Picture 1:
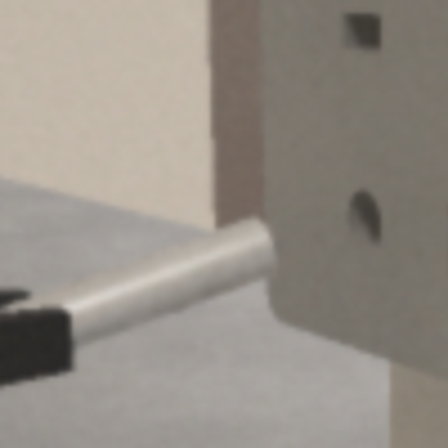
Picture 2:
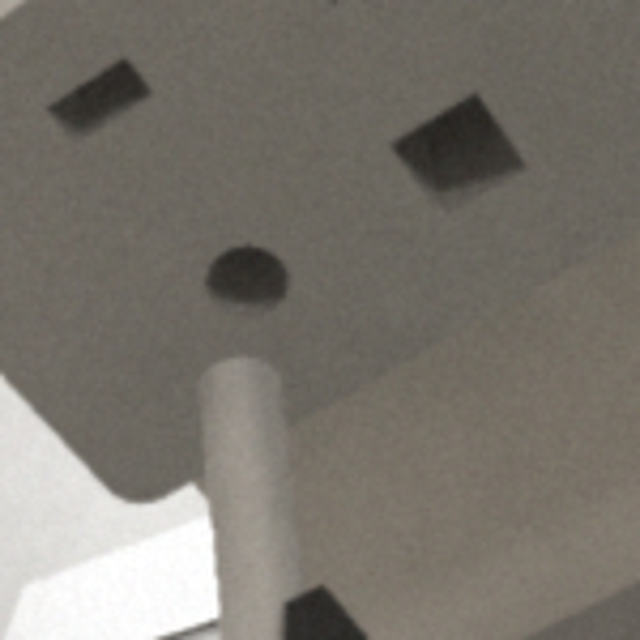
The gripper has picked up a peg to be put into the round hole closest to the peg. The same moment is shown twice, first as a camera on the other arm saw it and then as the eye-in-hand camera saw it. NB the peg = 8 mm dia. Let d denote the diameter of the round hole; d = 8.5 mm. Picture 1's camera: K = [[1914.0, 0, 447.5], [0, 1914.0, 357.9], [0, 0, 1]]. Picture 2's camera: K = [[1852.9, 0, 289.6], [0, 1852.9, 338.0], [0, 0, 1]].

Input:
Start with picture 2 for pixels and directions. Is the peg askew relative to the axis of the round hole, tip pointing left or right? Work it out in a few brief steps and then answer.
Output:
Tip at [238, 376]
20 mm back along its center line: [256, 544]
If it were straight, that would be at [238, 504]
The difference has a component of 17.3 px right
At about 11.3 px/mm, that's 17.3 / 11.3 = 1.5 mm
Its rear end leans asin(1.5 / 20) = 4° that way, so its tip points left
Final answer: left
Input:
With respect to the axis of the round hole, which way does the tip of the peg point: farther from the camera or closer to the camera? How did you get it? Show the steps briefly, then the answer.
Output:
Tip at [238, 376]
20 mm back along its center line: [256, 544]
If it were straight, that would be at [238, 504]
The difference has a component of 45.1 px farther from the camera
At about 8.88 px/mm, that's 45.1 / 8.88 = 5.1 mm
Its rear end leans asin(5.1 / 20) = 15° that way, so its tip points closer to the camera
Final answer: closer
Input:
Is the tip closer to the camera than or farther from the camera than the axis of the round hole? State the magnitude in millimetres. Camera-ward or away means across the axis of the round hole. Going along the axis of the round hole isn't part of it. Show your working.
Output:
Picture 2: tip at [238, 376], round hole at [247, 282]
Picture 1: tip at [270, 243], round hole at [364, 222]
Let g be the gap along the axis, d the offset away from picture 2's camera, and s the offset to the right in picture 2
s ≈ -0.9 mm
In picture 2 it looks 9.1 mm out along the axis: 0.52 g + 0.86 d = 9.1
In picture 1 it looks 12.3 mm out along the axis: 0.86 g + 0.36 d - 0.36 s = 12.3
Solving: g = 12.7 mm, d = 2.9 mm
Final answer: farther, 2.9 mm
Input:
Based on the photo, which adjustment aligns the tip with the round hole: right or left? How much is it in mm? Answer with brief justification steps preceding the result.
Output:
Tip at [238, 376], round hole at [247, 282]
Gap along the axis ≈ 12.6 mm
Pushed straight in, it lands at [238, 307]
Its miss has a component of 9.1 px left
Scale that way ≈ 9.81 px/mm
Offset = 9.1 / 9.81 = 0.9 mm
Final answer: right, 0.9 mm
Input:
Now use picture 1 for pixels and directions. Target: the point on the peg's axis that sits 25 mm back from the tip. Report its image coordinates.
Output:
[91, 310]
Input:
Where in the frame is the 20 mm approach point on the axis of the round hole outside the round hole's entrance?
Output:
[227, 236]
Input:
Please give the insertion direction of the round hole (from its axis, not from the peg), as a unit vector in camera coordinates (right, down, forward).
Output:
[0.84, -0.13, 0.54]
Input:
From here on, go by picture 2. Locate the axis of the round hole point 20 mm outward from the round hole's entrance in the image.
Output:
[248, 394]
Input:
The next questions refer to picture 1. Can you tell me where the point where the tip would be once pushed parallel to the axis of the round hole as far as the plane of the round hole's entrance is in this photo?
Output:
[354, 234]
